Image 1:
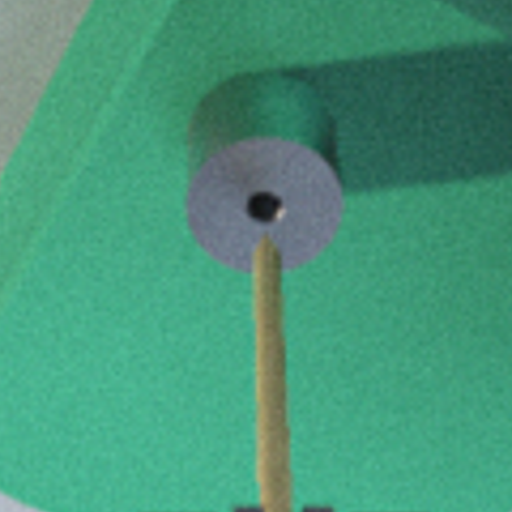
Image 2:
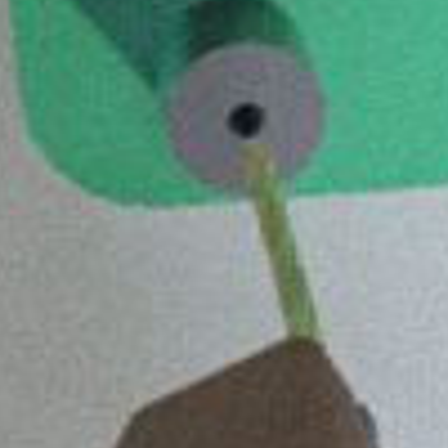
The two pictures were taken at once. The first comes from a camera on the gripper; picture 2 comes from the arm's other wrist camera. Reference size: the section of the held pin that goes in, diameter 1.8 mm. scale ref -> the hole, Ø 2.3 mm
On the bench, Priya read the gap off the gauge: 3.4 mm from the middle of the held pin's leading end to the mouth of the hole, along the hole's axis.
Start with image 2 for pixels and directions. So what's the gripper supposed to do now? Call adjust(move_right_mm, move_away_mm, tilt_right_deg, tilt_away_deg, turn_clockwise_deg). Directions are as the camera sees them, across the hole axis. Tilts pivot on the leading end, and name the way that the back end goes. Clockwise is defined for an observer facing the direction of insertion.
adjust(0.0, 0.0, 0, 0, 0)
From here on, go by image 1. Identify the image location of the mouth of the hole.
x=264, y=208
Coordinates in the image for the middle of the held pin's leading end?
x=266, y=234
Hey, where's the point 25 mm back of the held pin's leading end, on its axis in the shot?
x=275, y=472
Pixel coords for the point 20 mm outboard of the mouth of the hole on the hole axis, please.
x=272, y=382
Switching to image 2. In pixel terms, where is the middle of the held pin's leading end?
x=251, y=141
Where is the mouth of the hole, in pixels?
x=246, y=120
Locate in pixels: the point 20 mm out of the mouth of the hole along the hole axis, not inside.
x=284, y=258
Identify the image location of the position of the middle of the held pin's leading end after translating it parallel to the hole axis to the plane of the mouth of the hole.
x=245, y=120
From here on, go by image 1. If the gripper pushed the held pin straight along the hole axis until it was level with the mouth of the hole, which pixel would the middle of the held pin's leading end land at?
x=264, y=207
